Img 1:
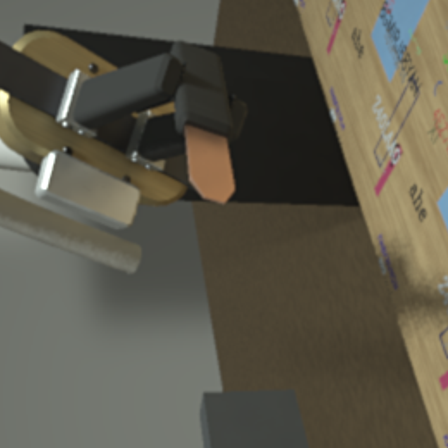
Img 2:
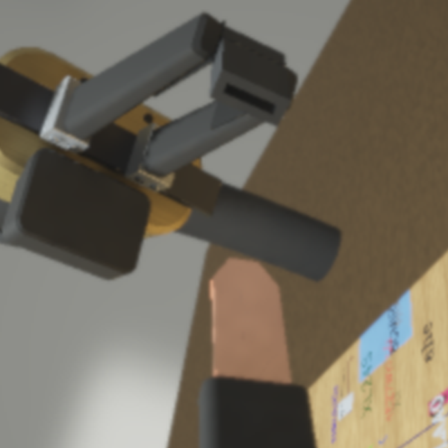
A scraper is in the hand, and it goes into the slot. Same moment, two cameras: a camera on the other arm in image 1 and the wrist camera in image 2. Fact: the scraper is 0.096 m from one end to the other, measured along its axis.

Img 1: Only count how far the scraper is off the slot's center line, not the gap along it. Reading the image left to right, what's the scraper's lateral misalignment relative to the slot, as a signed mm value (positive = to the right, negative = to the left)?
+2.0 mm
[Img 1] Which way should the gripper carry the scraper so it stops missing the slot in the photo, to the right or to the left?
It should carry it to the left.
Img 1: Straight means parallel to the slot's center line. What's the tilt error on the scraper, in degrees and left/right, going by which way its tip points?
2° left
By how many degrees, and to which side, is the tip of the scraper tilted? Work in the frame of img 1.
2° to the left
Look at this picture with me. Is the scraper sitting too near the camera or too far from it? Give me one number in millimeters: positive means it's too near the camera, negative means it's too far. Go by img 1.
+6.4 mm
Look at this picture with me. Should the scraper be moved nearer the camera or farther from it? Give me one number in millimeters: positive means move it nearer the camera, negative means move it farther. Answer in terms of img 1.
-6.4 mm
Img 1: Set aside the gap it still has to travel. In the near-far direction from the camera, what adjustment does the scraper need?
Move it farther from the camera.
